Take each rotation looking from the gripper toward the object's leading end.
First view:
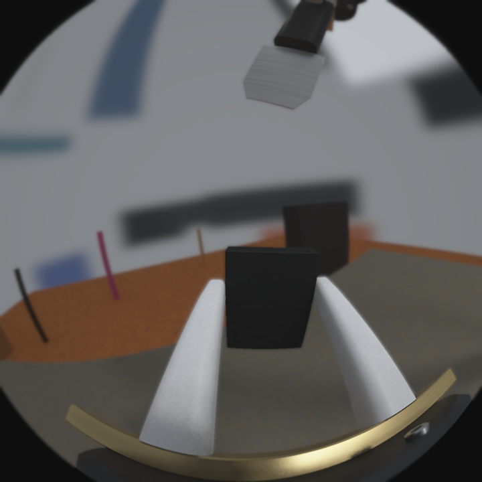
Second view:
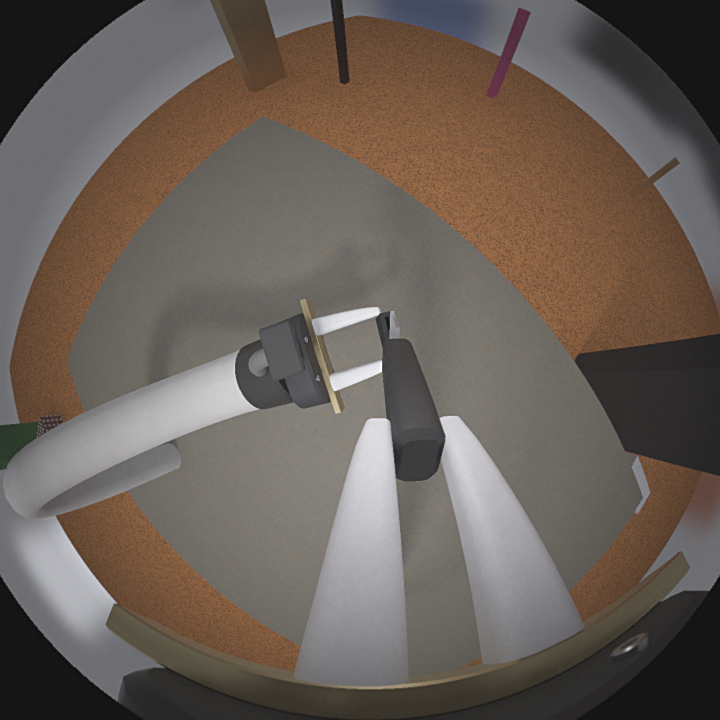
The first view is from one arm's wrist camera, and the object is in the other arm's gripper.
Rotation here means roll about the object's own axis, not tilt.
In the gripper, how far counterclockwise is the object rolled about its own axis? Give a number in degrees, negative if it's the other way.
0
